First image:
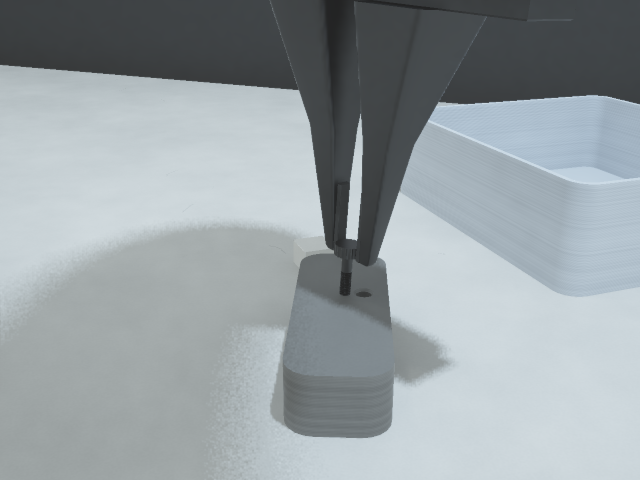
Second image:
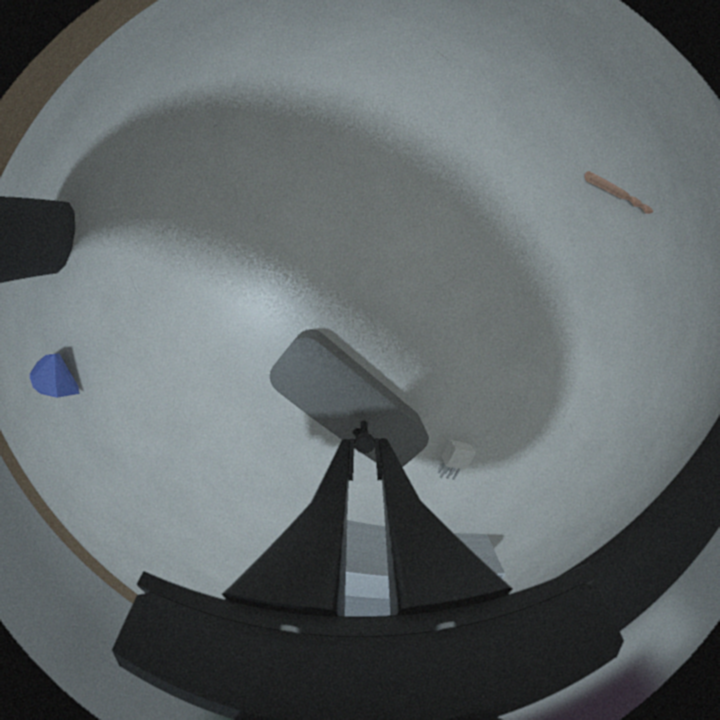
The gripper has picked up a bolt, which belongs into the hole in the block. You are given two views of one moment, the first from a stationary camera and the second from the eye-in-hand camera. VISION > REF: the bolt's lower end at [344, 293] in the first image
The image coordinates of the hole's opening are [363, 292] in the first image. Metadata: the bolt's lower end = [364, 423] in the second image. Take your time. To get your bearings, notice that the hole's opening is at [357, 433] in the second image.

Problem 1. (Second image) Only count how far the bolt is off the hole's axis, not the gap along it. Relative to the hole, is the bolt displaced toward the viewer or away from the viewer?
Toward the viewer
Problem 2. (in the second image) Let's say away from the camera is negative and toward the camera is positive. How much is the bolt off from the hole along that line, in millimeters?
+5.9 mm
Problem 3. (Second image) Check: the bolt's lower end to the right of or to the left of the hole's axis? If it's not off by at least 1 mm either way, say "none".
Right
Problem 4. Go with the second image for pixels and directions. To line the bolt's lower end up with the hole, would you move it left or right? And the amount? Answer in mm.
3.6 mm left
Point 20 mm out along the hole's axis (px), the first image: [365, 239]
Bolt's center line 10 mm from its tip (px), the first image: [346, 267]
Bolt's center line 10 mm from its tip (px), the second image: [364, 434]
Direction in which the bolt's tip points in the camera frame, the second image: [0.00, -0.34, 0.94]
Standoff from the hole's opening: 0.3 mm
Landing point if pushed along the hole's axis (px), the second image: [364, 423]
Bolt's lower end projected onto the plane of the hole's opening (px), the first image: [344, 294]
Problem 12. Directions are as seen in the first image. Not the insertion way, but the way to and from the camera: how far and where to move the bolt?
1.7 mm farther from the camera
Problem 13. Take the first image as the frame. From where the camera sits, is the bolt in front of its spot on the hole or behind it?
in front
